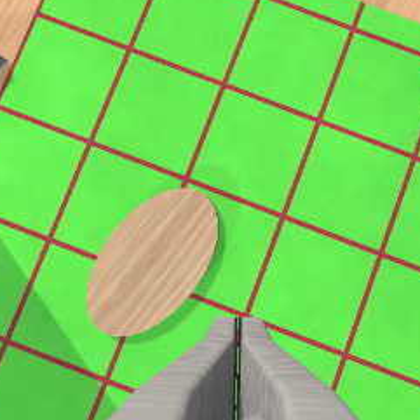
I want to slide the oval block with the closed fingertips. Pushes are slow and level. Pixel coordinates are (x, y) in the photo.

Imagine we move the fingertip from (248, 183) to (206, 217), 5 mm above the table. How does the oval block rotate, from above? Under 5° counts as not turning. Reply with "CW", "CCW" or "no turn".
no turn
